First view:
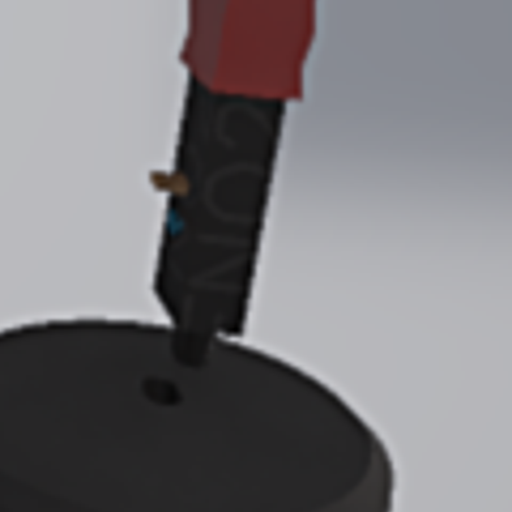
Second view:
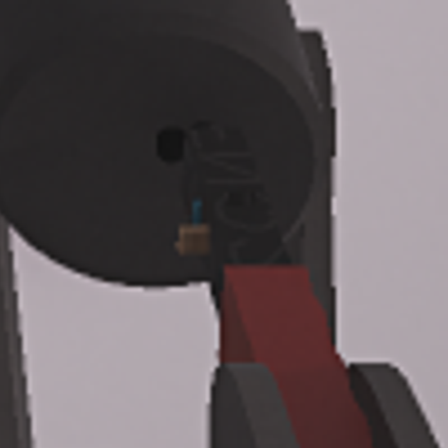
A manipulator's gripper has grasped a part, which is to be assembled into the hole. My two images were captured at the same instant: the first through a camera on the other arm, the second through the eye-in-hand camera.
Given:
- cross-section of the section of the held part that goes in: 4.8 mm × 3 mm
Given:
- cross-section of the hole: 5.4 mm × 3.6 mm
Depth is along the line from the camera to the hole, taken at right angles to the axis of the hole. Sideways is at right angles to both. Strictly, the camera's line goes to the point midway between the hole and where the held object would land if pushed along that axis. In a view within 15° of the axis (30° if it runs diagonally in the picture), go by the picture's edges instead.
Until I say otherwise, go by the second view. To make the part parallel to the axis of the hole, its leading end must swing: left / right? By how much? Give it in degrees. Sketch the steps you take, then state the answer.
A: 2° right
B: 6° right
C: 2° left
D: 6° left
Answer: Leading end at [202, 136]
30 mm back along its center line: [265, 324]
If it were straight, that would be at [233, 325]
The difference has a component of 31.6 px right
At about 10.19 px/mm, that's 31.6 / 10.19 = 3.1 mm
Its back end leans asin(3.1 / 30) = 6° that way, so its leading end points left
=> B

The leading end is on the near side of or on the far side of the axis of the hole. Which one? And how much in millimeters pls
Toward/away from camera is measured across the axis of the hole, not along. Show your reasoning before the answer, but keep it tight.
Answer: The second view: leading end at [202, 136], hole at [171, 144]
The first view: leading end at [188, 357], hole at [160, 391]
Let g be the gap along the axis, d the offset away from the second view's camera, and s the offset to the right in the second view
s ≈ 3.7 mm
In the second view it looks -0.7 mm out along the axis: 0.62 g + 0.78 d - 0.01 s = -0.7
In the first view it looks 3.6 mm out along the axis: 0.9 g - 0.4 d + 0.18 s = 3.6
Solving: g = 2.1 mm, d = -2.5 mm
=> near side, 2.5 mm
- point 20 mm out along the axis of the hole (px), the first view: [172, 194]
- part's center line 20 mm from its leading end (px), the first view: [222, 164]
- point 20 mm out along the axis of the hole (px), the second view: [187, 262]
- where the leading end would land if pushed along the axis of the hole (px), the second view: [200, 125]
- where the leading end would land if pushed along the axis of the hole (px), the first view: [186, 377]

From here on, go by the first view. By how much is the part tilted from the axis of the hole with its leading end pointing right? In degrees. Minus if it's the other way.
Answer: -6

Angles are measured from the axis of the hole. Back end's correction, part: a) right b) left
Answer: b

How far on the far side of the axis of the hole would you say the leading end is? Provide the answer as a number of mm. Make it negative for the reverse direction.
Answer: 3.8

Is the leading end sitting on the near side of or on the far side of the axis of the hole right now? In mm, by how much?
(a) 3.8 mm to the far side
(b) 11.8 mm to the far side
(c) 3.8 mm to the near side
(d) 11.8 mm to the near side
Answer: a
